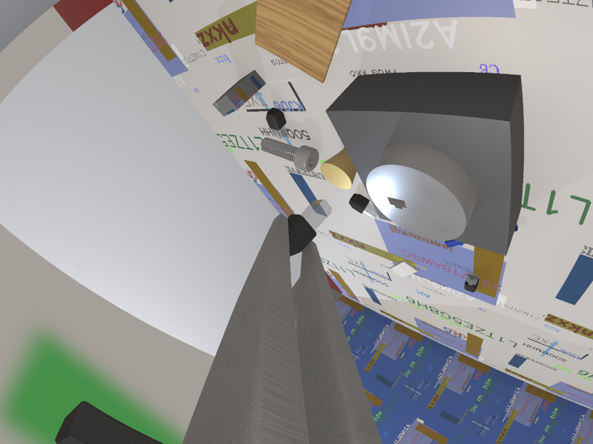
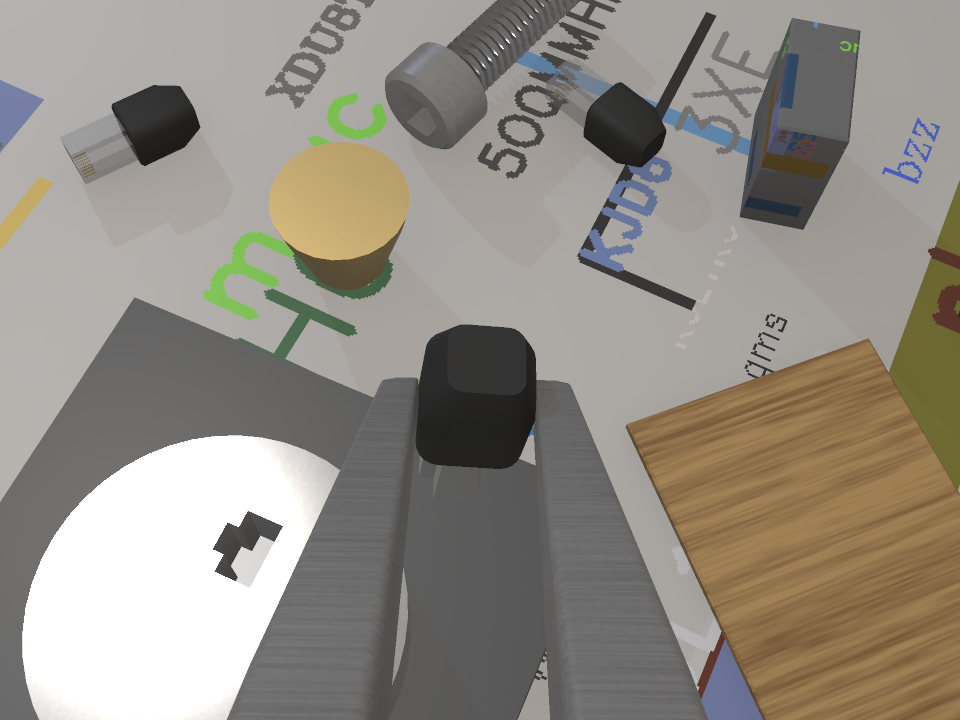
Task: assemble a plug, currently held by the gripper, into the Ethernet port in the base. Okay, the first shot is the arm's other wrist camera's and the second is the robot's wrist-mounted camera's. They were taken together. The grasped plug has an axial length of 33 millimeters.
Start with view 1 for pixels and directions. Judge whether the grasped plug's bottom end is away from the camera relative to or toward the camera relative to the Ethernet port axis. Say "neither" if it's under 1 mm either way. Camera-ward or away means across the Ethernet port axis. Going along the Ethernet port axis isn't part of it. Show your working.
View 1: tip at (323,204), Ethernet port at (396,202)
View 2: tip at (456,464), Ethernet port at (248,548)
Let g be the gap along the axis, d the offset away from view 1's camera, and s the offset to the right in view 1
s ≈ -33.2 mm
In view 1 it looks 20.3 mm out along the axis: 0.86 g + 0.5 d + 0.05 s = 20.3
In view 2 it looks -4.3 mm out along the axis: 0.32 g + 0.94 d + 0.08 s = -4.3
Solving: g = 33.1 mm, d = -13.0 mm
=> Toward

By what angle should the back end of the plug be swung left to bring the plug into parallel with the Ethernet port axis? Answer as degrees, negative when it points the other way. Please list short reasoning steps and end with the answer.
Tip at (323,204)
20 mm back along its center line: (297,231)
If it were straight, that would be at (301,234)
The difference has a component of 4.8 px left
At about 2.0 px/mm, that's 4.8 / 2.0 = 2.4 mm
Its back end leans asin(2.4 / 20) = 7° that way, so its tip points right
=> -7

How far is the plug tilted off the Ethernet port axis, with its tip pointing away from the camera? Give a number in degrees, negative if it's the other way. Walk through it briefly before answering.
Tip at (323,204)
20 mm back along its center line: (297,231)
If it were straight, that would be at (301,234)
The difference has a component of 0.1 px toward the camera
At about 0.58 px/mm, that's 0.1 / 0.58 = 0.2 mm
Its back end leans asin(0.2 / 20) = 1° that way, so its tip points away from the camera
=> 1

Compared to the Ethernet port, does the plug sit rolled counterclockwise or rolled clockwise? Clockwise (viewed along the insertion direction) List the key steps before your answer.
Across its tip, its midline runs from (318,197) to (328,210)
Matched to the Ethernet port, that would run from (320,198) to (326,209)
So it's rolled about 23° counterclockwise
=> Counterclockwise
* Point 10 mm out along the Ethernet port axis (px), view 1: (389,215)
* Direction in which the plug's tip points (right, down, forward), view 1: [0.67, -0.69, 0.27]
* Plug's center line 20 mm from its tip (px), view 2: (473,405)
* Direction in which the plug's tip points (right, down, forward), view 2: [-0.13, 0.47, 0.87]
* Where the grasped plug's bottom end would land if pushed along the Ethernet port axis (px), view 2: (454,530)
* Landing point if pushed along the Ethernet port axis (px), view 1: (355,160)

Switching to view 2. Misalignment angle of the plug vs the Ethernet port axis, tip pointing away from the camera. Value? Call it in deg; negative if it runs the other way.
-1
